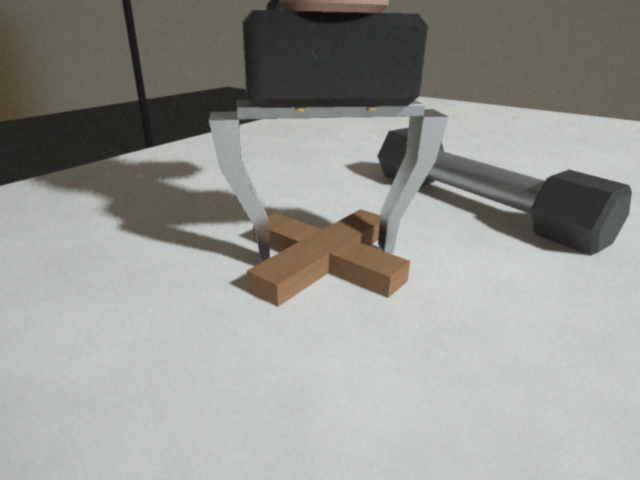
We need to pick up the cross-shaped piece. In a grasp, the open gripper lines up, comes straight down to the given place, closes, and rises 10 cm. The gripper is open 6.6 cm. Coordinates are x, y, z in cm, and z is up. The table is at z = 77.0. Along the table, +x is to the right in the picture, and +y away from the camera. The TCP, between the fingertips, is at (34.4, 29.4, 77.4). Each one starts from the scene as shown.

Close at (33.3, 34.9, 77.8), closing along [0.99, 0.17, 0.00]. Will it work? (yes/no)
no

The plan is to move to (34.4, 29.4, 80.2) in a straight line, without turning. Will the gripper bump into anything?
No.

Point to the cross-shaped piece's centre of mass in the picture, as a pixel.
(325, 250)

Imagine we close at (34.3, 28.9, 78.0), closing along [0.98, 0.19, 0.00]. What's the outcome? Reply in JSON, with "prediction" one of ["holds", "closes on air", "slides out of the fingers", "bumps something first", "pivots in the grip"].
{"prediction": "holds"}

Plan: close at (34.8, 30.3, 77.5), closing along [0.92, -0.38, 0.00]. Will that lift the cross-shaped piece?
No.

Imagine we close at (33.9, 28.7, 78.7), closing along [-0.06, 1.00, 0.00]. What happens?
The fingers miss it, and close on air.

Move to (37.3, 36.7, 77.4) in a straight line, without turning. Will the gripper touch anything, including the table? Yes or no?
Yes

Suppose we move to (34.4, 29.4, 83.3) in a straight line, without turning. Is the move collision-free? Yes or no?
Yes
